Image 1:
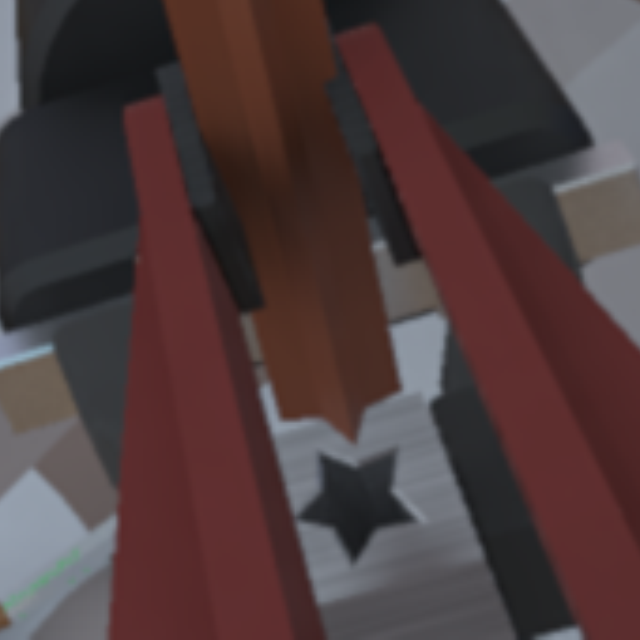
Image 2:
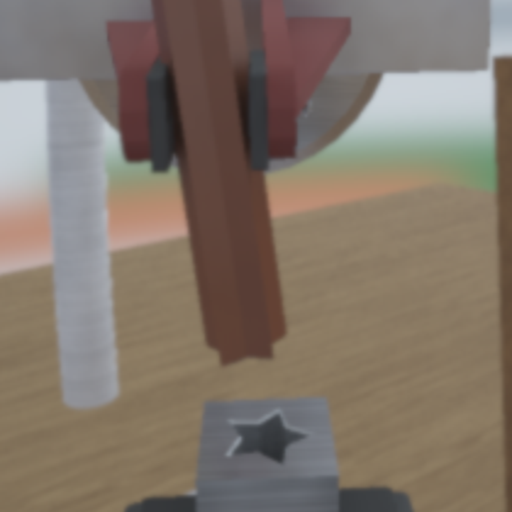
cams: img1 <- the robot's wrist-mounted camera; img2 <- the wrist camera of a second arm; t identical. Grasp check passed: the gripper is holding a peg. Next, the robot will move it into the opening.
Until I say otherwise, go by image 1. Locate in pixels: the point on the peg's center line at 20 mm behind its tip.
(301, 248)
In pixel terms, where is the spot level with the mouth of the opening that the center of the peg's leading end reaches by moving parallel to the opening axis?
(376, 485)
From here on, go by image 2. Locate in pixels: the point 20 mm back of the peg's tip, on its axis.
(226, 210)
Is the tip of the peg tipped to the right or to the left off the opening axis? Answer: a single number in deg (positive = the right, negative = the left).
6.5
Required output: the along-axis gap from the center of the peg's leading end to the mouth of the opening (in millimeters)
14
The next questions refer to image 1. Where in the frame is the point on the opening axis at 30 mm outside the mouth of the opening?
(262, 291)
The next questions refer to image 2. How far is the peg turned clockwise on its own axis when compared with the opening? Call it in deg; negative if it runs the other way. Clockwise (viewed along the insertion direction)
-19.6
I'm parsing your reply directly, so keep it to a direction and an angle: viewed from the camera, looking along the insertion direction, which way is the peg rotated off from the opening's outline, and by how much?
counterclockwise 19.6°
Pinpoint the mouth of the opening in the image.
(266, 435)
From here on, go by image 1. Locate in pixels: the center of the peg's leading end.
(335, 391)
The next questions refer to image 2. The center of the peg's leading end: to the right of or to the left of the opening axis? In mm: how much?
2 mm left
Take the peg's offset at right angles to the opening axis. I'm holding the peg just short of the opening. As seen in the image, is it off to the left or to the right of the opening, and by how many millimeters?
To the left, 2 mm
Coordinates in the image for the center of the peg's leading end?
(247, 348)
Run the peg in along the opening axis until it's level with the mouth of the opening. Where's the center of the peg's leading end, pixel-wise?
(250, 439)
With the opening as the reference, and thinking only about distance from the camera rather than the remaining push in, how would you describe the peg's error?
Closer to the camera than the target
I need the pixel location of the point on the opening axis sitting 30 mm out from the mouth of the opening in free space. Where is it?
(261, 238)
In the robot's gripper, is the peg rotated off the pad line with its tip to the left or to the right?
Right
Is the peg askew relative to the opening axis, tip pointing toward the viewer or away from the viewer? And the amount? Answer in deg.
3.3° toward
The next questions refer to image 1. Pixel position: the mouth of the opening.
(355, 498)
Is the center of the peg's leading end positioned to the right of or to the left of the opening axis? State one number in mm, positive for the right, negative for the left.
2
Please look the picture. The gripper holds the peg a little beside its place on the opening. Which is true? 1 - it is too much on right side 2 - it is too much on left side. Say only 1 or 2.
1
